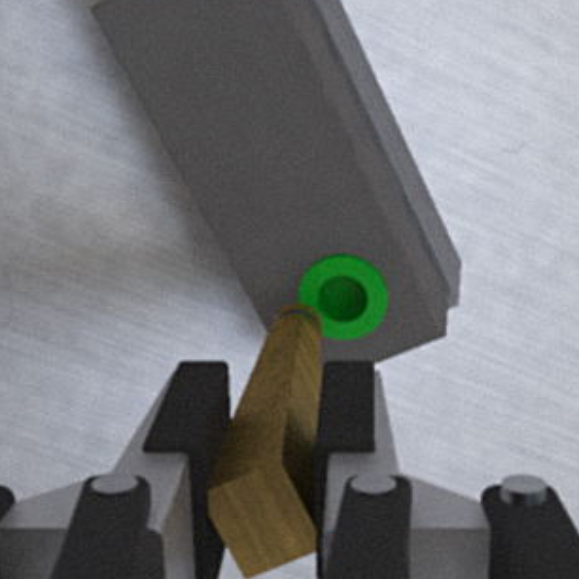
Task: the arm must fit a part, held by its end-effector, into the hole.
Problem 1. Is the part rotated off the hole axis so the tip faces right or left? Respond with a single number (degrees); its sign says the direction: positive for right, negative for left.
-3
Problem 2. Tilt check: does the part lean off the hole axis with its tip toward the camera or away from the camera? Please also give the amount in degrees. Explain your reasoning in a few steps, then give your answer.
Tip at (298, 326)
50 mm back along its center line: (277, 436)
If it were straight, that would be at (250, 472)
The difference has a component of 40.2 px toward the camera
At about 6.28 px/mm, that's 40.2 / 6.28 = 6.4 mm
Its rear end leans asin(6.4 / 50) = 7° that way, so its tip points away from the camera
So: 7 degrees away
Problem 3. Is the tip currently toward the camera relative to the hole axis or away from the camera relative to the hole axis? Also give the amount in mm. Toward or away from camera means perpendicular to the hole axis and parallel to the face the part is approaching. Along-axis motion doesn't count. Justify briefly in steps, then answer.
Tip at (298, 326), hole at (342, 299)
Gap along the axis ≈ 2.4 mm
Pushed straight in, it lands at (299, 320)
Its miss has a component of 32.9 px away from the camera
Scale that way ≈ 5.29 px/mm
Offset = 32.9 / 5.29 = 6.2 mm
So: 6.2 mm away
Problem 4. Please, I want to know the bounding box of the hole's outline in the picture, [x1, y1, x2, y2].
[317, 275, 368, 322]
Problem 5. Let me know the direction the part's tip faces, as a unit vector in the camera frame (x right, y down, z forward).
[0.00, -0.37, 0.93]
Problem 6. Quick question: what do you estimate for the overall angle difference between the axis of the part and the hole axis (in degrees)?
8
